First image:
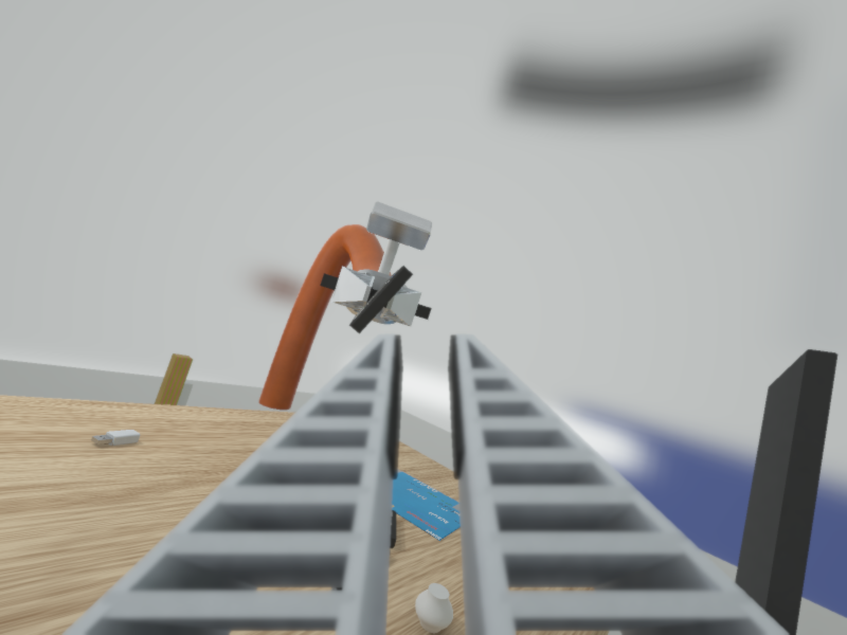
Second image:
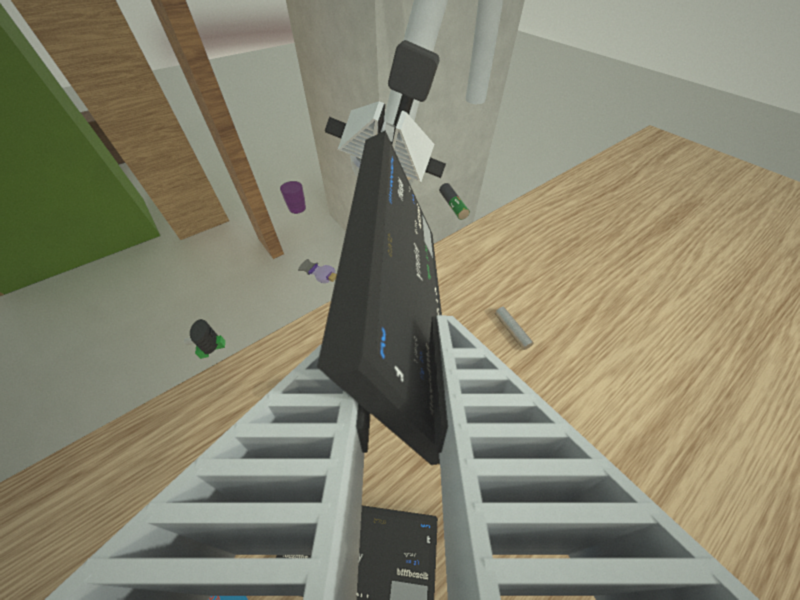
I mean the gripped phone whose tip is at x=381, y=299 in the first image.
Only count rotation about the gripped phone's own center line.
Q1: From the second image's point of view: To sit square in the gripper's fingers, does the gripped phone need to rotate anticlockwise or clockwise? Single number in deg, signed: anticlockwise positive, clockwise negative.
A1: -24
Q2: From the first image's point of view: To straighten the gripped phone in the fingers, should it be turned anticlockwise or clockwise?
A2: Anticlockwise
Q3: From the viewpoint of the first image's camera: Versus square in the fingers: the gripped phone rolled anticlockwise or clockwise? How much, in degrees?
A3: 24 deg clockwise
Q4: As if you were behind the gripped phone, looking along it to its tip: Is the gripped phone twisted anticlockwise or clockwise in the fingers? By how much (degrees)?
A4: 24 deg anticlockwise
